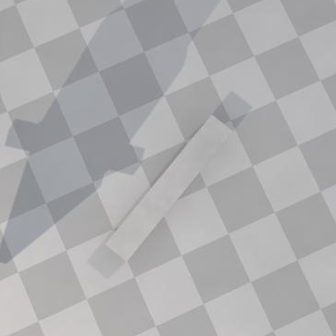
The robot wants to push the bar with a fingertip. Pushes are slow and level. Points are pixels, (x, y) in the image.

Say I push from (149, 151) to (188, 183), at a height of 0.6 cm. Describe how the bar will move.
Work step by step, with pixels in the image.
In the image, it goes mostly right.
The center of mass is at (169, 187).
The push's line passes above the center of mass.
Pushing right, above the center of mass, turns it clockwise.
Answer: It slides, and turns clockwise by about 25° (seen from above).
